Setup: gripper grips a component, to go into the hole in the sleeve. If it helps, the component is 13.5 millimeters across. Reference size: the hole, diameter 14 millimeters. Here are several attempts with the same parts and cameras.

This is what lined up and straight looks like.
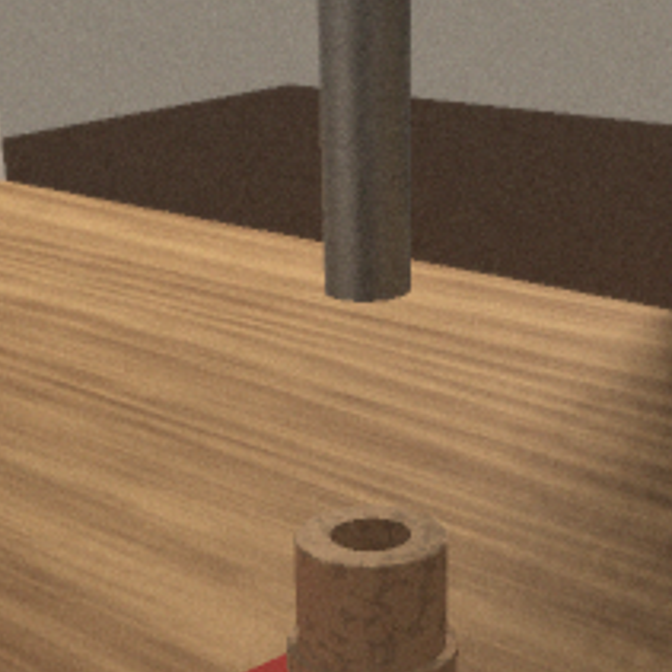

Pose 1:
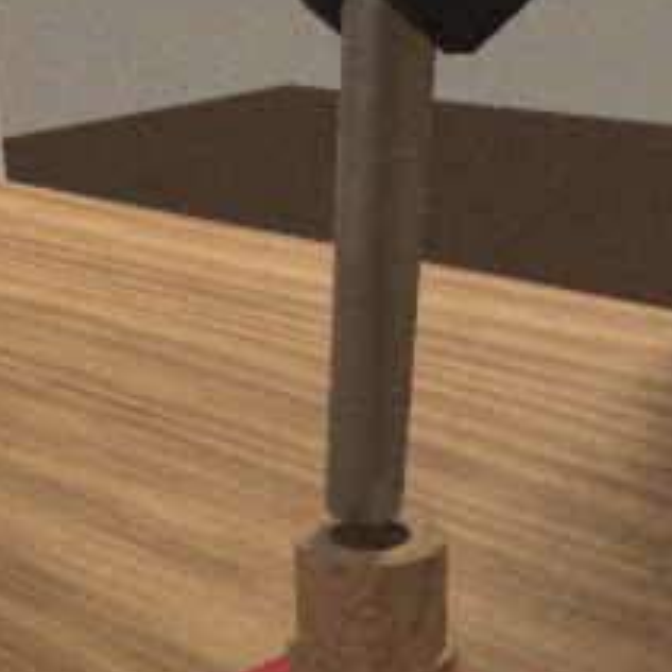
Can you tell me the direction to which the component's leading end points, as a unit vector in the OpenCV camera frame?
[-0.02, 0.80, 0.60]

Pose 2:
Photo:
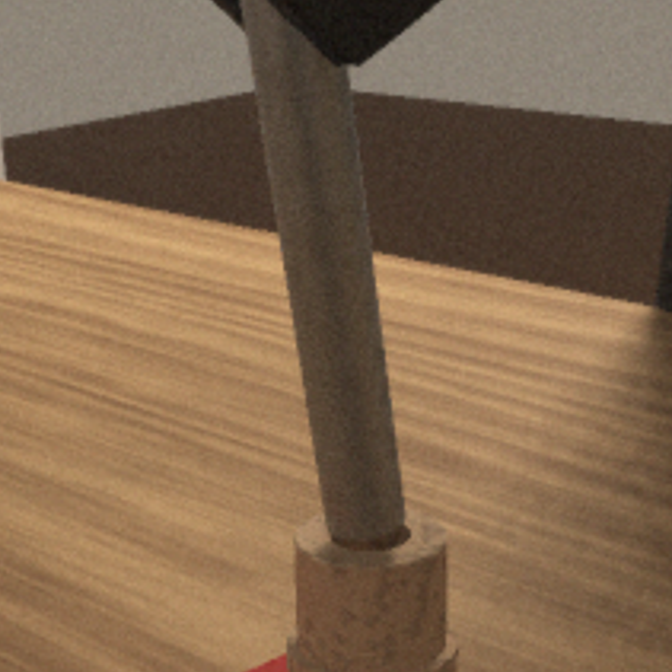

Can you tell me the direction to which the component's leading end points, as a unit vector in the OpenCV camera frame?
[0.15, 0.82, 0.55]

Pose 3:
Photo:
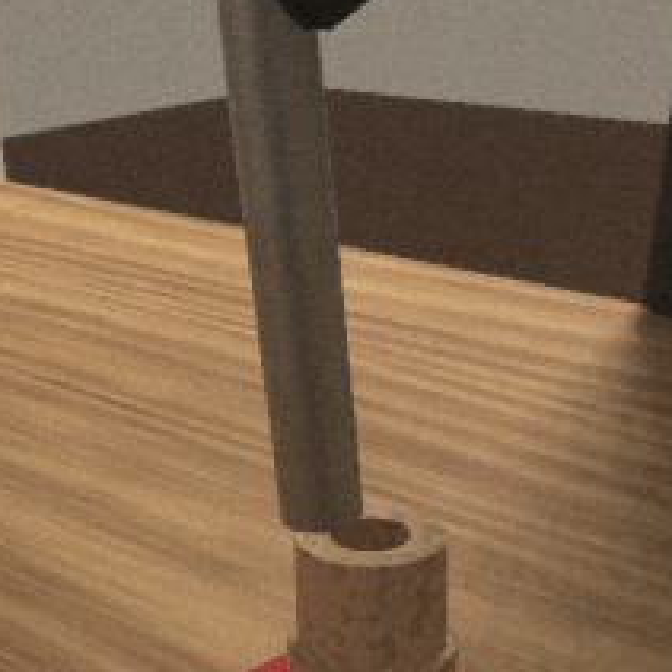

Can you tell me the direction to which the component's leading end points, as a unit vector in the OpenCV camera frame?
[0.11, 0.85, 0.51]

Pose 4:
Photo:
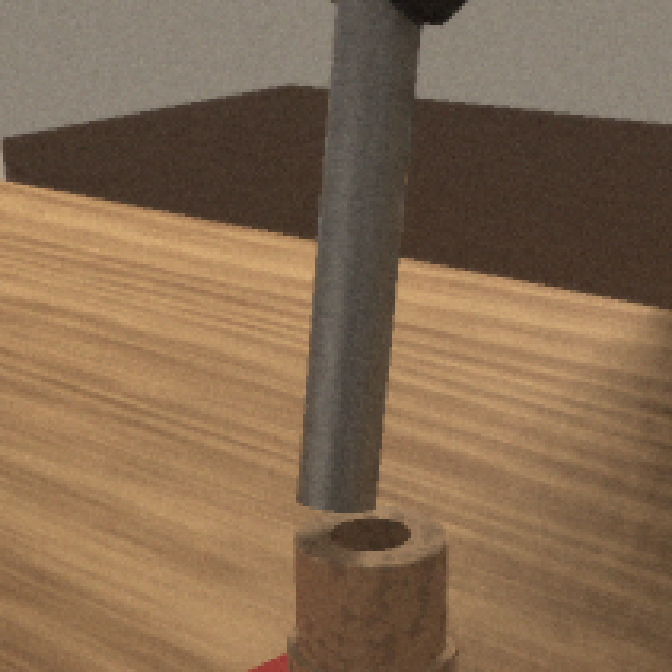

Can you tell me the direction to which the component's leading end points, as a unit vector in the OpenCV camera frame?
[-0.08, 0.95, 0.29]
